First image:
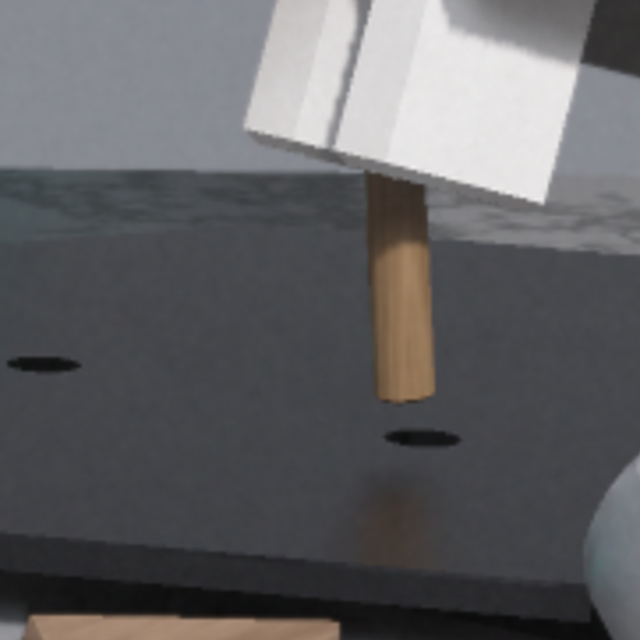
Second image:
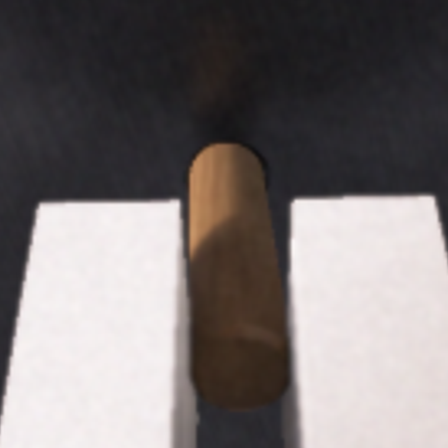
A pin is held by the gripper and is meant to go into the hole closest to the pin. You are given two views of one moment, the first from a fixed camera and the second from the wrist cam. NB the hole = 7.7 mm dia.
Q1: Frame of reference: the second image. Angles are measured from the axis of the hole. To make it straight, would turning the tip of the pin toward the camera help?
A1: Yes

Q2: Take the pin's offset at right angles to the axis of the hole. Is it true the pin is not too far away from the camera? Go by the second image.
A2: Yes

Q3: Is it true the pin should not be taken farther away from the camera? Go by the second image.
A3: No

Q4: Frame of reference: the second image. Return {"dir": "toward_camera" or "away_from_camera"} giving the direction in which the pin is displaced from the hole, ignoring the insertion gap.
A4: {"dir": "toward_camera"}

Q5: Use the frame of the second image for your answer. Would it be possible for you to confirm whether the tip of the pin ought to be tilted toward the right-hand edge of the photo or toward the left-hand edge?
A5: It ought to be tilted toward the right-hand edge.
